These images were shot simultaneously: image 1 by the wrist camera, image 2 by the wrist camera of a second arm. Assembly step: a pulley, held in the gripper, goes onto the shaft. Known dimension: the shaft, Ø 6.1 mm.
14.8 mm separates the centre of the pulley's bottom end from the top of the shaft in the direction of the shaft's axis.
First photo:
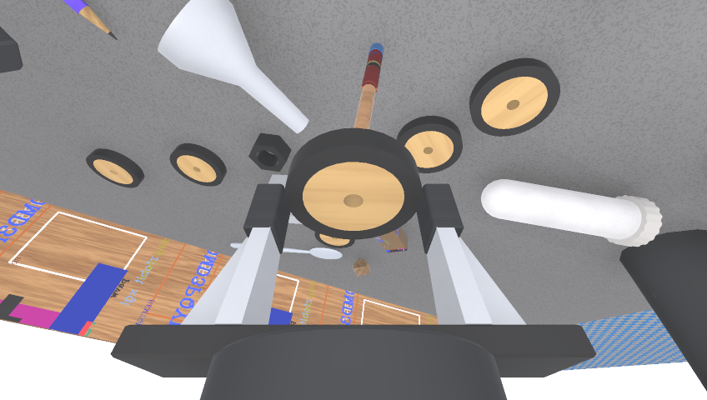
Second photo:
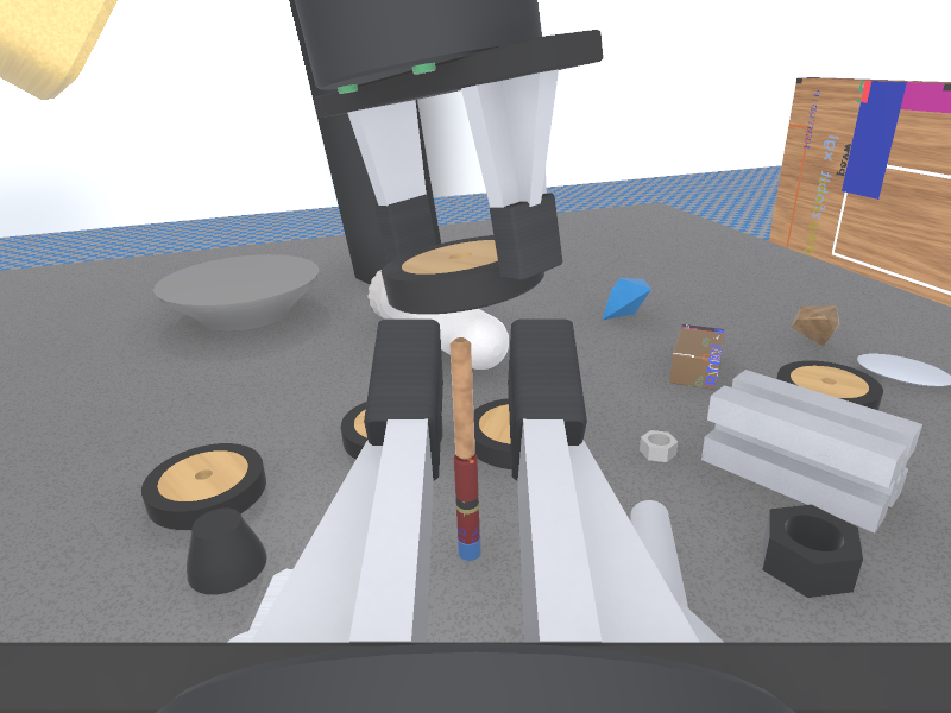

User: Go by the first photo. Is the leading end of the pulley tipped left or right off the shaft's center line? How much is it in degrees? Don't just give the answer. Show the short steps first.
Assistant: Leading end at (353, 181)
10 mm back along its center line: (353, 203)
If it were straight, that would be at (349, 204)
The difference has a component of 4.0 px right
At about 3.11 px/mm, that's 4.0 / 3.11 = 1.3 mm
Its rear end leans asin(1.3 / 10) = 7° that way, so its leading end points left
Answer: 7° left
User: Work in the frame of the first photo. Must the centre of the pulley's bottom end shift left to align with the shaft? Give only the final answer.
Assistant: Yes
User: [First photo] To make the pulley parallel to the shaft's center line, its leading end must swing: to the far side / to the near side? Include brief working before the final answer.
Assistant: If it were straight, the pulley would be seen about 48° from end-on
It's seen about 44° from end-on
Its rear end leans 48 - 44 = 4° to the near side, so its leading end points to the far side
Answer: Near side
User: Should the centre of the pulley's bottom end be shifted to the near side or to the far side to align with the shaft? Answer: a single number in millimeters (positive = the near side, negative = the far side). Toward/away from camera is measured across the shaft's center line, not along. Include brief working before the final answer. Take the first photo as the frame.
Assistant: The first photo: leading end at (353, 181), shaft at (358, 146)
The second photo: leading end at (466, 287), shaft at (460, 339)
Let g be the gap along the axis, d the offset away from the first photo's camera, and s the offset to the right in the first photo
s ≈ 0.8 mm
In the first photo it looks 12.1 mm out along the axis: 0.66 g + 0.75 d = 12.1
In the second photo it looks 2.3 mm across the axis (right is positive): 0.86 d - 0.5 s = 2.3
Solving: g = 14.8 mm, d = 3.1 mm
Answer: 3.1
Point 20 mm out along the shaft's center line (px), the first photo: (350, 186)
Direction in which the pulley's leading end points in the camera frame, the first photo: [0.00, -0.74, 0.67]
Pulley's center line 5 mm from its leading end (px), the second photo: (463, 270)
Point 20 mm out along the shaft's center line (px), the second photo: (457, 272)
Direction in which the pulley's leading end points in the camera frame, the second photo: [0.17, 0.91, 0.37]
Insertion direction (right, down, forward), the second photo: [0.03, 0.90, 0.43]
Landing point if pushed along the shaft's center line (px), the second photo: (468, 336)
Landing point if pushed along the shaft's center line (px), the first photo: (358, 152)
